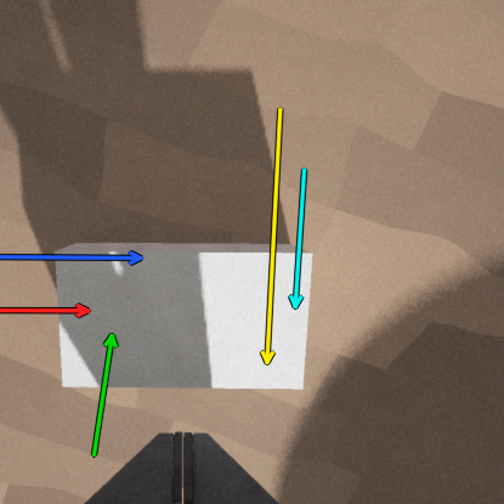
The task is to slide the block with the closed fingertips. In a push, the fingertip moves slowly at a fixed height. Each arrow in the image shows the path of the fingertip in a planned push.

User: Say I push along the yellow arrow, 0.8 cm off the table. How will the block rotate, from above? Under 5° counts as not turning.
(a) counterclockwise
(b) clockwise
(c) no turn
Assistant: b

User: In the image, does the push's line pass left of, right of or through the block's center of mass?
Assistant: Right of it

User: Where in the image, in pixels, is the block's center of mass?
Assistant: (183, 311)

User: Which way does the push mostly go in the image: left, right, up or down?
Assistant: down
